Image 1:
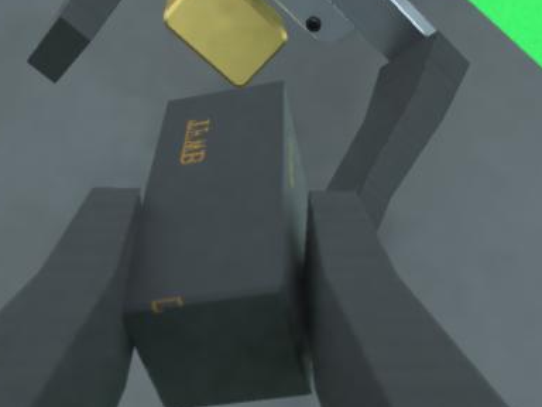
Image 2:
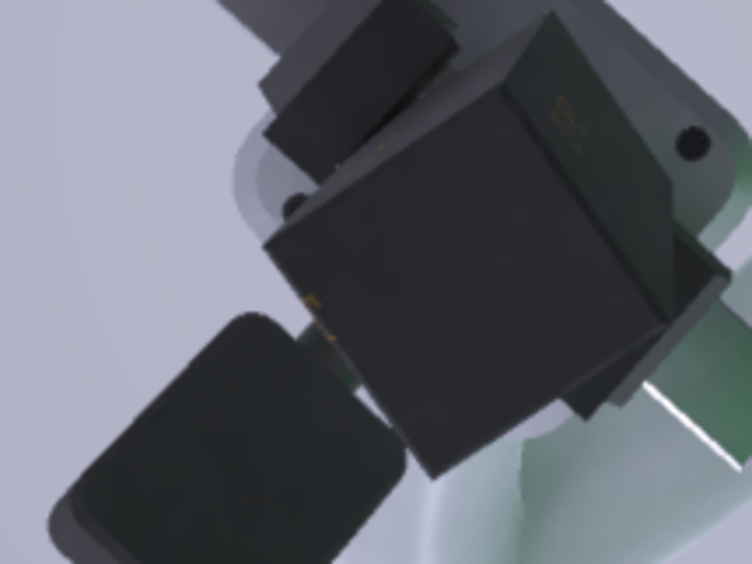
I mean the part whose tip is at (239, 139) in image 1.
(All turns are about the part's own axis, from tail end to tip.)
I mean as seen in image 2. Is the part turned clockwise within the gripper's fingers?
Yes
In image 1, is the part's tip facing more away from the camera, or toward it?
Away
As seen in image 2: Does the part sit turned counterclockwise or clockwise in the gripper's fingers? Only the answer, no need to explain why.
Clockwise
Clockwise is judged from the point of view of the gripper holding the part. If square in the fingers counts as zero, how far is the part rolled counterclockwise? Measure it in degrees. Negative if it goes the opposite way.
14
